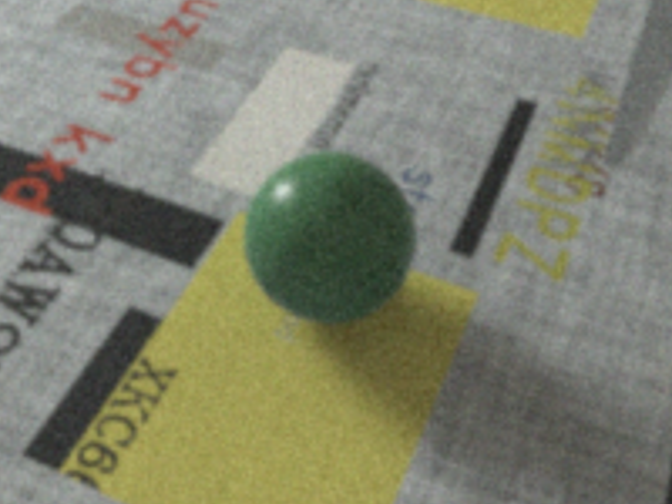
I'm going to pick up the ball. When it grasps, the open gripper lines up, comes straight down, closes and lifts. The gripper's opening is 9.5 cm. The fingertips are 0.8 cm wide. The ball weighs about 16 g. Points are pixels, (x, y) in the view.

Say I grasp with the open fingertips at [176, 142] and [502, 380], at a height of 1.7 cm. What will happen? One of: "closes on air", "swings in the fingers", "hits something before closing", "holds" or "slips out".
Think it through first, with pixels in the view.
Way in: clear.
The fingers overlap it by 2.0 cm from their tips.
Width at the pads: 3.6 cm
Once gripped, the pads press on it head-on.
Weight: about 16 g
Center of mass: [329, 237], 0.2 cm horizontally from the middle of where it's gripped
The pads can hold that.
Answer: holds
